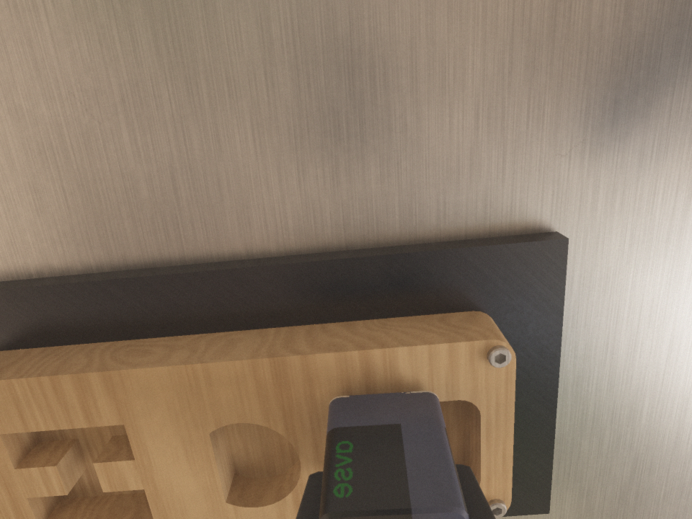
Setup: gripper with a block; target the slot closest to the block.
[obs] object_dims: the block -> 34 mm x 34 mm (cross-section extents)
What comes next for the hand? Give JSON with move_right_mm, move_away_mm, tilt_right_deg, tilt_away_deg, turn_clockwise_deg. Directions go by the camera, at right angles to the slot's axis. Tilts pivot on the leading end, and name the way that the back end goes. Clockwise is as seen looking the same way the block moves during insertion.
{"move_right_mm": 9.8, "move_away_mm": 10.8, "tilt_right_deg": 2, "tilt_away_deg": -3, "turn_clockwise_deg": 0}
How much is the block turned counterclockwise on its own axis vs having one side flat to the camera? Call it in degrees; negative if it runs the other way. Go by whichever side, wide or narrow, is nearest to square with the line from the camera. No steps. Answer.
0
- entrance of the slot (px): (419, 454)
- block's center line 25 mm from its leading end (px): (391, 503)
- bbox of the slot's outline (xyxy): [353, 398, 480, 504]
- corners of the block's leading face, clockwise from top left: (330, 397), (435, 390), (437, 470), (341, 475)
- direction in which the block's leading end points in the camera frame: [0.02, -0.37, 0.93]
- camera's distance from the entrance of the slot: 16.3 cm
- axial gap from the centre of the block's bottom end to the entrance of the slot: 1.3 mm
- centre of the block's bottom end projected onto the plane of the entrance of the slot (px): (385, 432)
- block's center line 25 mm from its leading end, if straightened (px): (393, 499)
